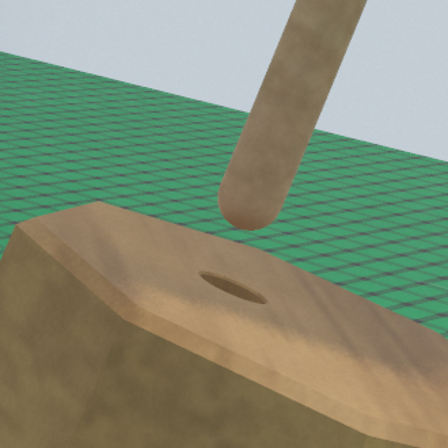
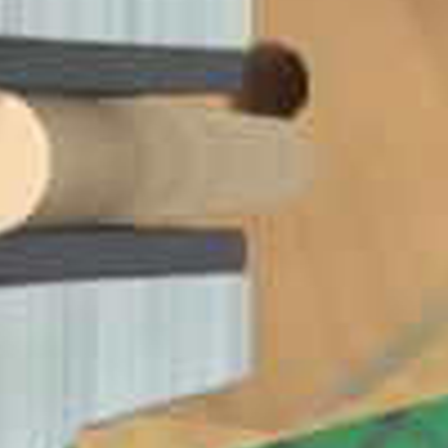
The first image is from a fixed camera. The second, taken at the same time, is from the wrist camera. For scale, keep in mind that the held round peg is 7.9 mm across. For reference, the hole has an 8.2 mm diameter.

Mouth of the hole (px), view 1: (233, 287)
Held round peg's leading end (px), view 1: (238, 227)
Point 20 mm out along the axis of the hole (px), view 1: (302, 131)
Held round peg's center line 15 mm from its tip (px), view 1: (285, 112)
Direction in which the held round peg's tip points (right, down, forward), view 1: [-0.38, 0.92, 0.04]
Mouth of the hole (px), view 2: (266, 84)
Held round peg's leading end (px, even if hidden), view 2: (280, 161)
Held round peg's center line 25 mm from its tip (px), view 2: (217, 161)
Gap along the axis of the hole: 5 mm
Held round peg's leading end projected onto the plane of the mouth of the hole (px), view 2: (292, 163)
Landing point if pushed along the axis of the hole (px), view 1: (220, 268)

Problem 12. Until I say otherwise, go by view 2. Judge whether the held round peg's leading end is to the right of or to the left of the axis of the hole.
Right

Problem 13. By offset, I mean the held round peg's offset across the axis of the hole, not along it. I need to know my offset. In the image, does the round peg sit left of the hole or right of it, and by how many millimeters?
Right of it, 3 mm

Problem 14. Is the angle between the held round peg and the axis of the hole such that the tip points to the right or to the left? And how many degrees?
1° left

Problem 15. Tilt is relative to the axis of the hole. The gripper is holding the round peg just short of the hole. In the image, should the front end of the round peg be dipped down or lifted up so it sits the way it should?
down

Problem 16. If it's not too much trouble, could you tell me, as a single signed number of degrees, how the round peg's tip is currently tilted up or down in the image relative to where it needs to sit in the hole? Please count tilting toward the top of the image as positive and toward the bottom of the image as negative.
+2°

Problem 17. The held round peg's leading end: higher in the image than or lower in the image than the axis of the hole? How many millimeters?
8 mm lower

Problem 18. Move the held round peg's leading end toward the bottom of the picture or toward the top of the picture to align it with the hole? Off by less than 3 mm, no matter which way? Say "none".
Up

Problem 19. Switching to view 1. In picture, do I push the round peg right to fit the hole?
Yes

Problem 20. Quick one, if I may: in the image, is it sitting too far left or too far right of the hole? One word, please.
left
